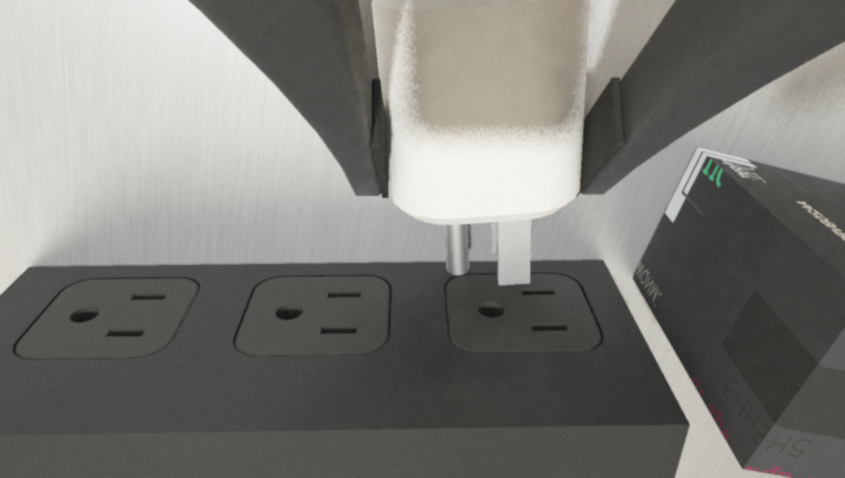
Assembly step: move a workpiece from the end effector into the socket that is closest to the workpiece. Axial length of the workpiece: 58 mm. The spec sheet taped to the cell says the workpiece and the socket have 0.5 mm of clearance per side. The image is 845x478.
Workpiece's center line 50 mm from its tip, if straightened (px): [499, 25]
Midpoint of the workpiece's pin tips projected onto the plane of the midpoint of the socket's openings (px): [484, 294]

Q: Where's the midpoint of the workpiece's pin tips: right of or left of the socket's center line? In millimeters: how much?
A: Left, 8 mm

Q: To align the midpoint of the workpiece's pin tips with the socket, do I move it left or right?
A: Right
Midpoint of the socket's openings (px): [519, 308]
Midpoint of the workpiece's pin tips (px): [485, 268]
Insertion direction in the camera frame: [0.00, 0.87, 0.49]

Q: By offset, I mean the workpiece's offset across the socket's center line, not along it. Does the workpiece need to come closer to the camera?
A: Yes.

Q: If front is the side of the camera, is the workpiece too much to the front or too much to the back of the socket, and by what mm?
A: Too much to the back, 4 mm.

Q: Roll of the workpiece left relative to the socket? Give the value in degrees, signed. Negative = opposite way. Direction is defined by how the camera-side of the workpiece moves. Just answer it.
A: 0

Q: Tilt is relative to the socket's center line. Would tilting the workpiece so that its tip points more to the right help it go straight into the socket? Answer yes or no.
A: no

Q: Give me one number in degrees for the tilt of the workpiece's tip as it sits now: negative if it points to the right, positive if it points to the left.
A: -4°
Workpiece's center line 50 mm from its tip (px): [479, 25]
